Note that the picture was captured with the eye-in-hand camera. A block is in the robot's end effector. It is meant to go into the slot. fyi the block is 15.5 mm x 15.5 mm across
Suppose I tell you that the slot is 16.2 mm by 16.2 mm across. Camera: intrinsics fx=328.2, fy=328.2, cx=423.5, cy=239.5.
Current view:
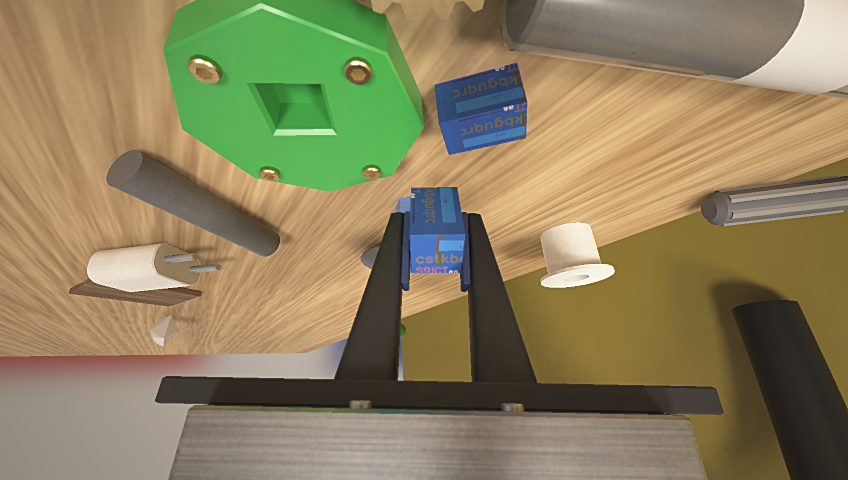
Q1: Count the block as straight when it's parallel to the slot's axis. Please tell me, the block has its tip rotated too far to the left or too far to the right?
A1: Too far to the right.

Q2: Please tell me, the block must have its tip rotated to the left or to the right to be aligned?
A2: To the left.

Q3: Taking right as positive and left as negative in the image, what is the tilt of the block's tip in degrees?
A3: 6°

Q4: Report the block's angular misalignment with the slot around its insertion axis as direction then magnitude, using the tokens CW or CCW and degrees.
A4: CCW 3

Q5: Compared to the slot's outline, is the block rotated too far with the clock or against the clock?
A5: against

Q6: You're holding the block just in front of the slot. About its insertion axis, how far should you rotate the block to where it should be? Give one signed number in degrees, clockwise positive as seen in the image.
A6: +3°

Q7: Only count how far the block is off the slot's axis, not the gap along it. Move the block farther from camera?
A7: No

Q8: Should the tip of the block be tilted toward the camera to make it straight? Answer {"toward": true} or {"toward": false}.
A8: {"toward": true}

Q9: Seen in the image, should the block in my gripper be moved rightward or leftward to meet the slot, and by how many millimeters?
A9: Leftward, 41.5 mm

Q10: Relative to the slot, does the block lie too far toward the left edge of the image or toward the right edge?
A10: It lies too far toward the right edge.
